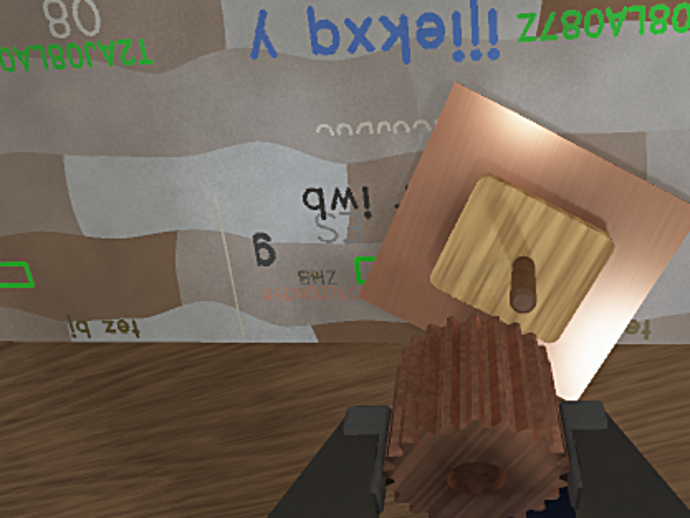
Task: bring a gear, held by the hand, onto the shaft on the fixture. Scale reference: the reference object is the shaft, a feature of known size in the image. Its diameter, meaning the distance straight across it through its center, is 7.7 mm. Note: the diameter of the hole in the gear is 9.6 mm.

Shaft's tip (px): (522, 302)
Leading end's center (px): (474, 371)
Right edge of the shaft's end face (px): (532, 303)
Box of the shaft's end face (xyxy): [513, 294, 532, 311]
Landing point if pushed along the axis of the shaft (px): (489, 295)

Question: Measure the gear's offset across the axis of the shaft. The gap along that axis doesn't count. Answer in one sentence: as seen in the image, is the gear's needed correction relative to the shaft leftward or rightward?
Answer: Its needed correction is rightward.

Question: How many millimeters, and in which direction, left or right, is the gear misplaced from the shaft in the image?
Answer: 9.5 mm, left

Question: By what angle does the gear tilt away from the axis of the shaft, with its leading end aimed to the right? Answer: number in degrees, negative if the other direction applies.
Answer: -7.7

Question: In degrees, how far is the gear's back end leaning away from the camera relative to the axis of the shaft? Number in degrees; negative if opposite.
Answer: 17.6

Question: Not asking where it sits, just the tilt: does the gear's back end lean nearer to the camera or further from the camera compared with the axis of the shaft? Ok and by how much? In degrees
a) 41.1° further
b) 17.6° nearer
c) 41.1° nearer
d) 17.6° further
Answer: d

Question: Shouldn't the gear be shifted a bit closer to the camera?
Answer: No

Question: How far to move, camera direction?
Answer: 1.2 mm away from the camera.

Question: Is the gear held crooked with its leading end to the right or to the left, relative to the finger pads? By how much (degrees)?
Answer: 0.0°
